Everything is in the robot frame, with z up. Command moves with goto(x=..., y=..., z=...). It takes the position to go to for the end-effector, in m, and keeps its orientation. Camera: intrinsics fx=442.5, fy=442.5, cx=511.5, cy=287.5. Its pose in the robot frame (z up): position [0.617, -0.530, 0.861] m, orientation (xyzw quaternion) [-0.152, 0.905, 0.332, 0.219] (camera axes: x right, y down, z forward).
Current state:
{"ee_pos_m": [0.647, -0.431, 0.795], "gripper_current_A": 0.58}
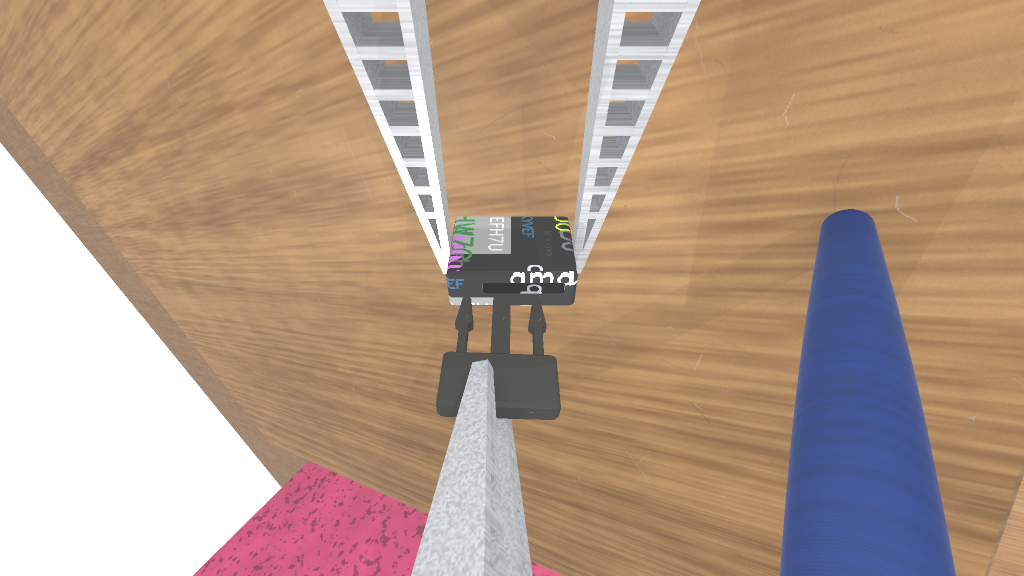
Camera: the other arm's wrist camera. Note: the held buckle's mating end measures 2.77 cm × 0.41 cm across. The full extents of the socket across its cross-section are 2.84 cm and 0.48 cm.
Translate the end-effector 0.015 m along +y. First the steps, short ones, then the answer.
Now at [0.647, -0.431, 0.795]
Move by [0.000, 0.015, 0.000]
x: 0.647 + 0.000 = 0.647
y: -0.431 + 0.015 = -0.416
z: 0.795 + 0.000 = 0.795
=> goto(x=0.647, y=-0.416, z=0.795)
